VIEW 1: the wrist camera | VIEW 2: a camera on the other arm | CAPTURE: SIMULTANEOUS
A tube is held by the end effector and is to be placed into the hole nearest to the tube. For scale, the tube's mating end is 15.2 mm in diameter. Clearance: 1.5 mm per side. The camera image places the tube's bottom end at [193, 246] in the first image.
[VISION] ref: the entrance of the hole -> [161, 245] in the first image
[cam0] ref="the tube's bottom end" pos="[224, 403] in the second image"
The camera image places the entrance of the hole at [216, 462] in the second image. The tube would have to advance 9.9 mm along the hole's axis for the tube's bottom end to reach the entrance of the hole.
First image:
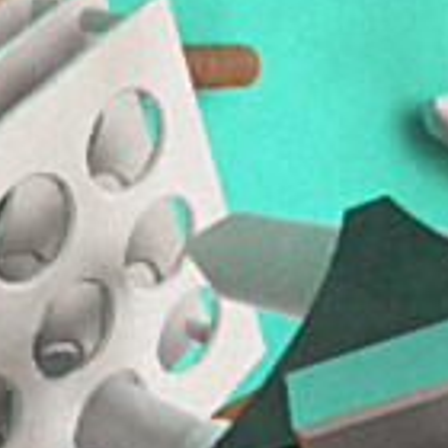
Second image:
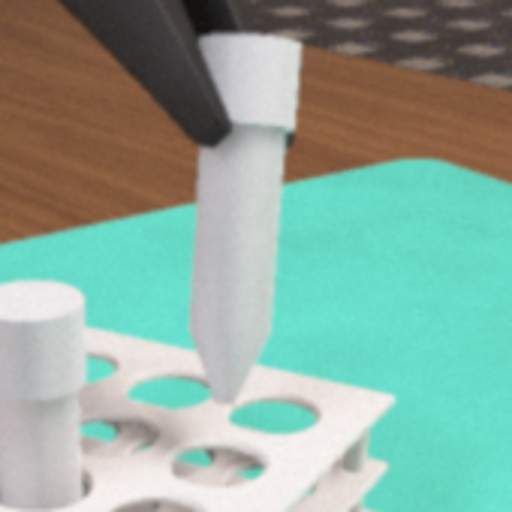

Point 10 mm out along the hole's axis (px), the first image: [203, 261]
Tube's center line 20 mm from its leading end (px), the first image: [265, 261]
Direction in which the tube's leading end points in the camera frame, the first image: [-0.55, -0.05, 0.83]
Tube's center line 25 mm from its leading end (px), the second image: [233, 268]
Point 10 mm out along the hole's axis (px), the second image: [217, 414]
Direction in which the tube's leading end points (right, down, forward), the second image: [-0.06, 0.98, 0.21]
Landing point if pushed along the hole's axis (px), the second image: [223, 450]
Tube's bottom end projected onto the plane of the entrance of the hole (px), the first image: [151, 229]
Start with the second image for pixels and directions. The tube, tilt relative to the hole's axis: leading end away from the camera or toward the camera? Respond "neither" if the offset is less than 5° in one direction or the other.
Toward
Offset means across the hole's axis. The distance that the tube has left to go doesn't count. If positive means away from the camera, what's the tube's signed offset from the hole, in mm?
+5 mm
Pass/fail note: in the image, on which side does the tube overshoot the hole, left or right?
Right
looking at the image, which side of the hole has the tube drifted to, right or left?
right
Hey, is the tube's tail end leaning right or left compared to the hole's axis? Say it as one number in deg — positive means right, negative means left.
3
